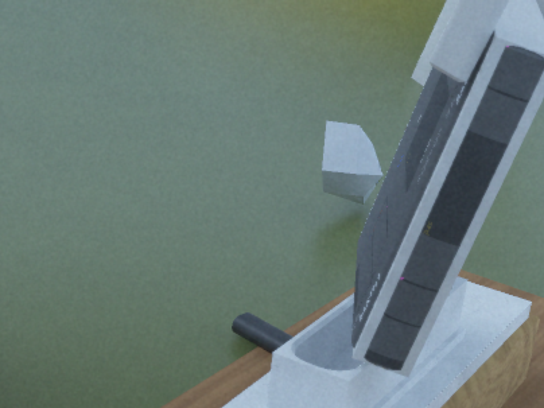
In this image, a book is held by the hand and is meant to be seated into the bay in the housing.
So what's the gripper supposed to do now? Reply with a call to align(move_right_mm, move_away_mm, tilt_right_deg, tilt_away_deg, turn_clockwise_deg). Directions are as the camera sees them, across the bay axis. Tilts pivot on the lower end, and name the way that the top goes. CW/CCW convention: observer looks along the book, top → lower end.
align(-0.5, 2.9, -13, 1, 26)
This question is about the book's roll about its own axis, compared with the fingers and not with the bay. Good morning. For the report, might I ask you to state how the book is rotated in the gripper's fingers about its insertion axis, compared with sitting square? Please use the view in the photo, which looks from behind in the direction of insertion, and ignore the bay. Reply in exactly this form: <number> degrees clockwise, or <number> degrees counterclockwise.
26 degrees counterclockwise
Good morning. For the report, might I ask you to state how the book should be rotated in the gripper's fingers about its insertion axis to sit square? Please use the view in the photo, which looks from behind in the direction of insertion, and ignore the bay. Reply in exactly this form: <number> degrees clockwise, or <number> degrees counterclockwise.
26 degrees clockwise
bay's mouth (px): (378, 313)
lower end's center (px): (381, 301)
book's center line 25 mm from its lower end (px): (413, 230)
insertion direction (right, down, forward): [-0.09, 0.88, 0.46]
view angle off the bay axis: 64°
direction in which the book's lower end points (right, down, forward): [-0.32, 0.81, 0.49]
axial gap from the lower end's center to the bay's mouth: 5.5 mm
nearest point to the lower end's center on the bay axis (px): (380, 297)
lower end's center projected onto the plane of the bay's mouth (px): (379, 317)
